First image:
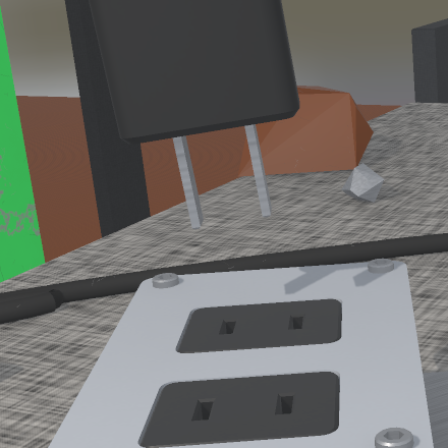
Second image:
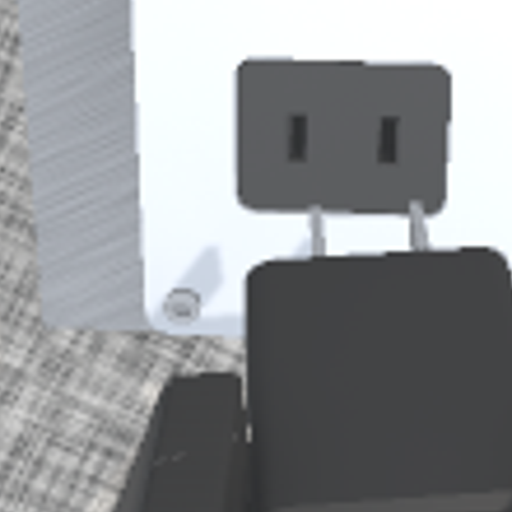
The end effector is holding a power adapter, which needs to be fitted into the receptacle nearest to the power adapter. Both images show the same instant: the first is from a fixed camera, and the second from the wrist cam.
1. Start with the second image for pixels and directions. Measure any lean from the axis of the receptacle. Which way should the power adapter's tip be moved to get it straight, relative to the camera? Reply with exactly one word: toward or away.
away
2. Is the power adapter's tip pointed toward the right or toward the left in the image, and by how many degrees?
Toward the left, 6°
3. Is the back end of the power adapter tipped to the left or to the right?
right
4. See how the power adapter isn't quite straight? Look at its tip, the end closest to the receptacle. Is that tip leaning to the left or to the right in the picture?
Left
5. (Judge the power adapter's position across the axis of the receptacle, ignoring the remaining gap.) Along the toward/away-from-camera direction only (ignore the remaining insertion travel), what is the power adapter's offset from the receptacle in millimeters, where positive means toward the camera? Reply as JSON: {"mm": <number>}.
{"mm": -2.1}
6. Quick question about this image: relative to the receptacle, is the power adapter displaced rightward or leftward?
It's displaced rightward.
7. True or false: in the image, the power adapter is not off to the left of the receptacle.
True
